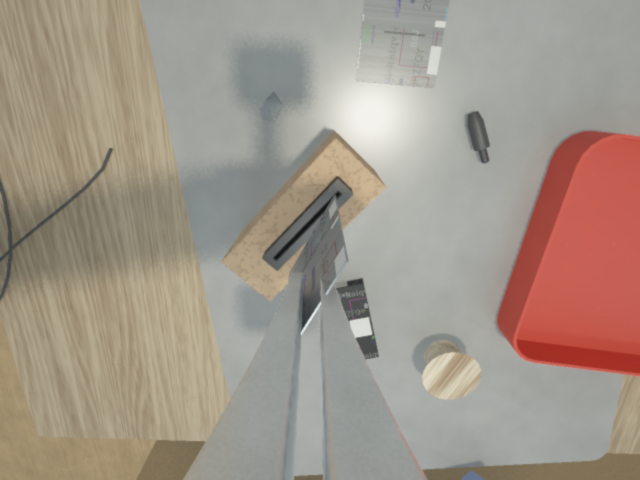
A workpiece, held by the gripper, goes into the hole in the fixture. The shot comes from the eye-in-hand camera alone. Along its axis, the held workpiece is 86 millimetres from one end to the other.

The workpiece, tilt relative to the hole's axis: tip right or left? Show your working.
Tip at (311, 235)
50 mm back along its center line: (310, 275)
If it were straight, that would be at (307, 272)
The difference has a component of 3.9 px right
At about 2.24 px/mm, that's 3.9 / 2.24 = 1.7 mm
Its rear end leans asin(1.7 / 50) = 2° that way, so its tip points left
Answer: left
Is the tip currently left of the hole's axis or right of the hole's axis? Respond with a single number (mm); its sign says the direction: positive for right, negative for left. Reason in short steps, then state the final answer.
Tip at (311, 235), hole at (306, 227)
Gap along the axis ≈ 4.4 mm
Pushed straight in, it lands at (312, 233)
Its miss has a component of 6.7 px right
Scale that way ≈ 1.73 px/mm
Offset = 6.7 / 1.73 = 3.9 mm
Answer: 3.9
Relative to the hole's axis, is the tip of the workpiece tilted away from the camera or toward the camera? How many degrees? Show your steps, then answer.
Tip at (311, 235)
50 mm back along its center line: (310, 275)
If it were straight, that would be at (307, 272)
The difference has a component of 2.1 px away from the camera
At about 2.04 px/mm, that's 2.1 / 2.04 = 1.0 mm
Its rear end leans asin(1.0 / 50) = 1° that way, so its tip points toward the camera
Answer: toward, 1 deg
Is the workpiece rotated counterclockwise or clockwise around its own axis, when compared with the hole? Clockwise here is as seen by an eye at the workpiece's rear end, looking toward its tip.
counterclockwise
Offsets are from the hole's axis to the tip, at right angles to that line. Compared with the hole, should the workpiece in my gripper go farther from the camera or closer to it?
It should go closer to the camera.
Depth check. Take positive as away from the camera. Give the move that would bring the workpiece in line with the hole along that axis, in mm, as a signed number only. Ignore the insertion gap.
-2.9
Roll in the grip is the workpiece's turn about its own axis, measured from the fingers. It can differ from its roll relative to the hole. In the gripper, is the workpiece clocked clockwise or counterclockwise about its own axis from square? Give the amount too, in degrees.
clockwise, 29 deg
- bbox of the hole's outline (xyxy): [273, 191, 340, 260]
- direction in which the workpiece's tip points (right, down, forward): [-0.01, -0.37, 0.93]
